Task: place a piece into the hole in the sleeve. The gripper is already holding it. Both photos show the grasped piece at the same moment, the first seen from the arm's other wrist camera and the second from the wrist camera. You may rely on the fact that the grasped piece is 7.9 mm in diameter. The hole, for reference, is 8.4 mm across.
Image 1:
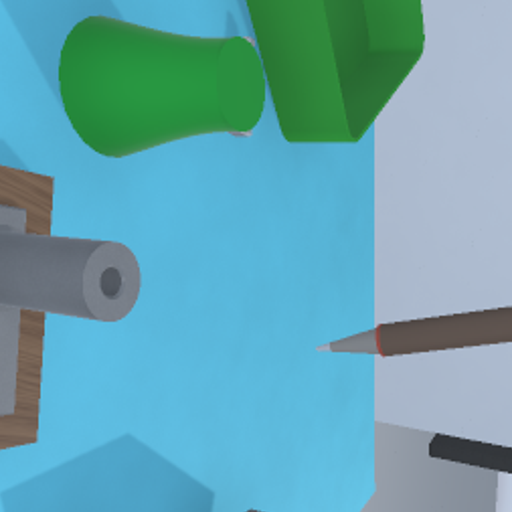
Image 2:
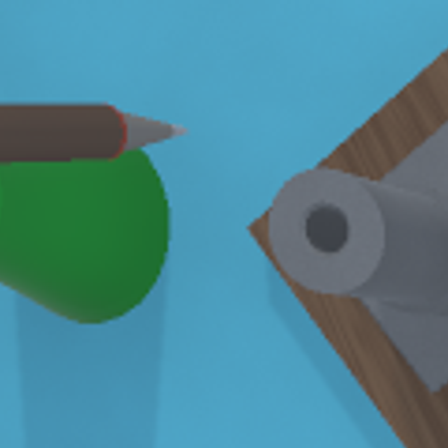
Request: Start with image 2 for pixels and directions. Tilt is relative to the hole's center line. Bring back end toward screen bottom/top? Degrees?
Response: Toward screen top, 10°
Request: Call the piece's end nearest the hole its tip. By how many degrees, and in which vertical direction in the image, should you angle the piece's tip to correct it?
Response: 10° down
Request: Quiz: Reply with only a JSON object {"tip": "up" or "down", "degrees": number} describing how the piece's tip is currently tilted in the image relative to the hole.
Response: {"tip": "up", "degrees": 10}
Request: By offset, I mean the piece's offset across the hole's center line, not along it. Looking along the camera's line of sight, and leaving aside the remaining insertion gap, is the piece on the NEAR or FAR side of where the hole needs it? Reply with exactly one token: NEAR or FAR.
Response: NEAR
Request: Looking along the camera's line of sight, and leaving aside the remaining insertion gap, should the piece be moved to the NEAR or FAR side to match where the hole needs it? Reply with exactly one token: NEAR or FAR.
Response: FAR
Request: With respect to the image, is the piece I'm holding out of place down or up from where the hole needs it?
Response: up
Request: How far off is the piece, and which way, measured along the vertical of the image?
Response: 10.6 mm toward the top
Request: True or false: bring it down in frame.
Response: True
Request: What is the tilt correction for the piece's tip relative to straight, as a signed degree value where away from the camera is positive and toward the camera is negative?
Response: +10°
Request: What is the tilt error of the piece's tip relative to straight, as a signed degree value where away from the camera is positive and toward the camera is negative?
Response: -10°
